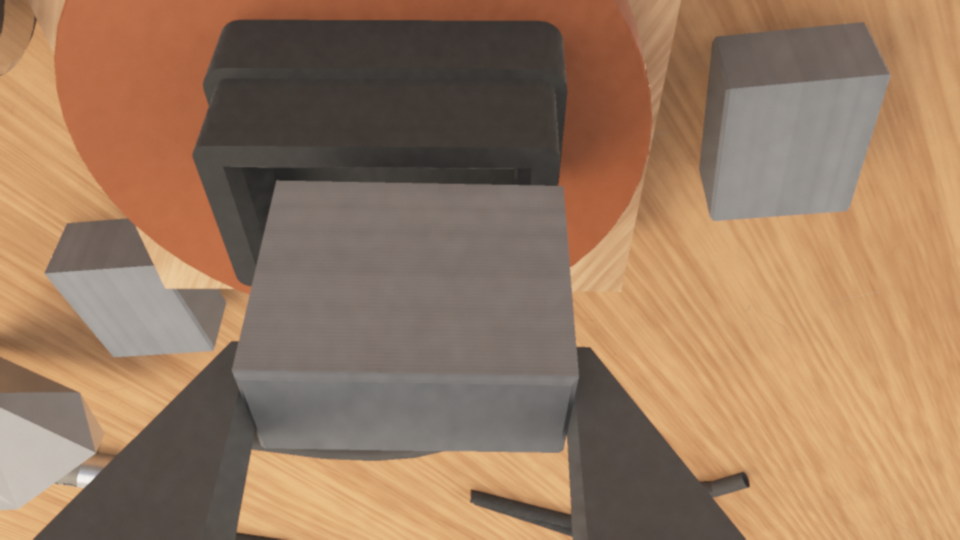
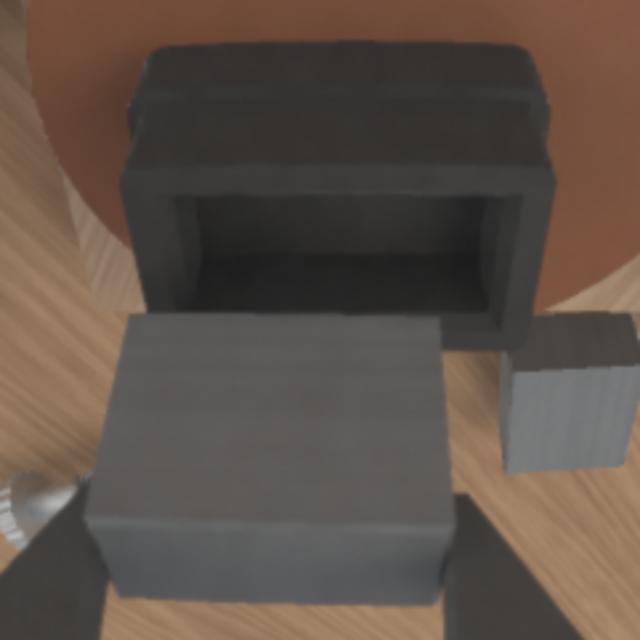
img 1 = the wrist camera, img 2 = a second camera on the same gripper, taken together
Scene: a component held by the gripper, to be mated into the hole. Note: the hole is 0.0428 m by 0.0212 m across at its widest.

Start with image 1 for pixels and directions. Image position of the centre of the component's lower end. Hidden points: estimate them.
(422, 223)

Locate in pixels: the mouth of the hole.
(384, 224)

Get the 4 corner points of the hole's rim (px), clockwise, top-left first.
(239, 176), (518, 177), (514, 266), (266, 264)

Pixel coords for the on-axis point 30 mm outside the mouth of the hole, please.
(366, 381)

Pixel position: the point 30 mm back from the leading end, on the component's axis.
(410, 400)

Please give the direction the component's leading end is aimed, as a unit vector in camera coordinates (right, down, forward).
[0.01, -0.77, 0.64]

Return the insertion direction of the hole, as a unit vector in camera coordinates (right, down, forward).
[0.01, -0.77, 0.64]

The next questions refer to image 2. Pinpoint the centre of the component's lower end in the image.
(285, 358)

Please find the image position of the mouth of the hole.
(338, 266)

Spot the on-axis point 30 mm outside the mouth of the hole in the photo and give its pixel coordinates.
(335, 444)

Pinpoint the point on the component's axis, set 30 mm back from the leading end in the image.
(272, 550)

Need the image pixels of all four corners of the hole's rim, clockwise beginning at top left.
(169, 206), (506, 205), (488, 322), (190, 323)

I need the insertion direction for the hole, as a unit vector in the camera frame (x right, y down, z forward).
[0.00, -0.77, 0.64]

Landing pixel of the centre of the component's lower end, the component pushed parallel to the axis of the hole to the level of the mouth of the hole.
(288, 315)

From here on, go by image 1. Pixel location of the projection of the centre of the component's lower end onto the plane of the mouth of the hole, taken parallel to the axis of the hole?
(425, 184)

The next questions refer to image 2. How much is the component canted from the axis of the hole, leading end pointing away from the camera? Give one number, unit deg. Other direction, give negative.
0

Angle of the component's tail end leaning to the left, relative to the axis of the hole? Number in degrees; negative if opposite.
0

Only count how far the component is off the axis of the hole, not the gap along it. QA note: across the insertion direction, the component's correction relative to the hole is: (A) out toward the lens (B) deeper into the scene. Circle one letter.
A

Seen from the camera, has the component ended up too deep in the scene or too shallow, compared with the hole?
Too deep

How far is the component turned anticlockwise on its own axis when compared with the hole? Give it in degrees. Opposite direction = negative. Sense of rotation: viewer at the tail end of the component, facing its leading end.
-1

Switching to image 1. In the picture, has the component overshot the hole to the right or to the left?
It has overshot to the right.

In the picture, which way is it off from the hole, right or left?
right
